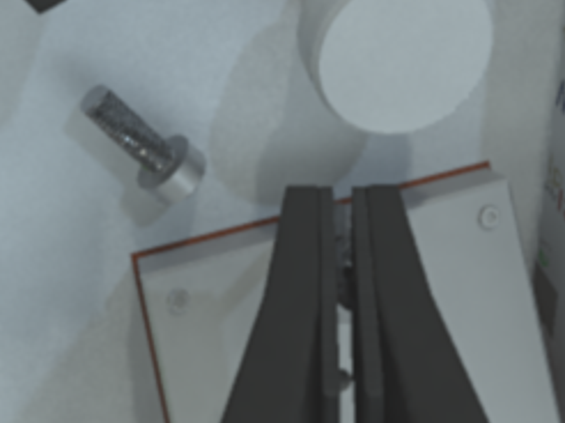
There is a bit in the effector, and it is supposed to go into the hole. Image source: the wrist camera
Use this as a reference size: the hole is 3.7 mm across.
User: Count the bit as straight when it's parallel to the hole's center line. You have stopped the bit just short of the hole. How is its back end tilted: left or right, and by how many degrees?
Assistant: Left, 10°
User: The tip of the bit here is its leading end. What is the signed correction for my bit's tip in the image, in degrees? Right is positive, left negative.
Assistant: -10°
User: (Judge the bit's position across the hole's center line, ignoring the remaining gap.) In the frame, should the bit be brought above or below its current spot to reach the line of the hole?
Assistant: Below
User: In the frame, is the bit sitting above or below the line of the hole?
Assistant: Above
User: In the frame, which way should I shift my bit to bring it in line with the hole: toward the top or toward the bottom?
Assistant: bottom
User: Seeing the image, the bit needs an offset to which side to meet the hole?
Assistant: The right
